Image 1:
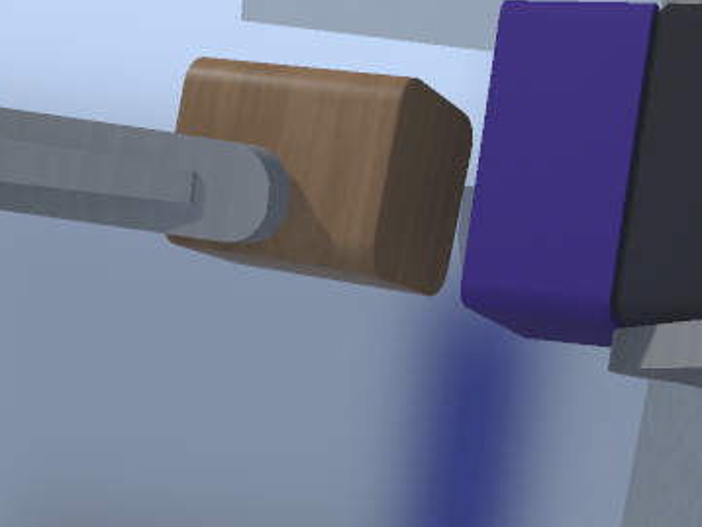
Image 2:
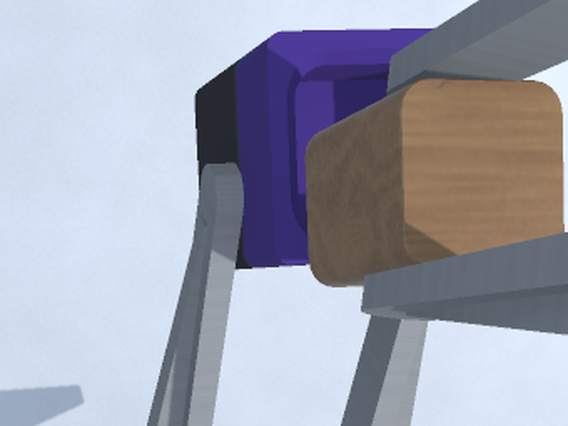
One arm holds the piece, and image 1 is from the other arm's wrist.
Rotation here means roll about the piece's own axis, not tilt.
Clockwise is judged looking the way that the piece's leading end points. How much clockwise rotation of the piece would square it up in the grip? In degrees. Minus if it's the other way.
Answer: 9
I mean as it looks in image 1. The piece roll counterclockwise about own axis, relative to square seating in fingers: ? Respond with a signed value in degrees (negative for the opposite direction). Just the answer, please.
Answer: -9
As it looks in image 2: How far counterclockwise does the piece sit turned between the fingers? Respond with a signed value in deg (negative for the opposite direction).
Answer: 9
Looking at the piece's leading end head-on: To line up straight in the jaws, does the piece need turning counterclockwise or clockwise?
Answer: counterclockwise
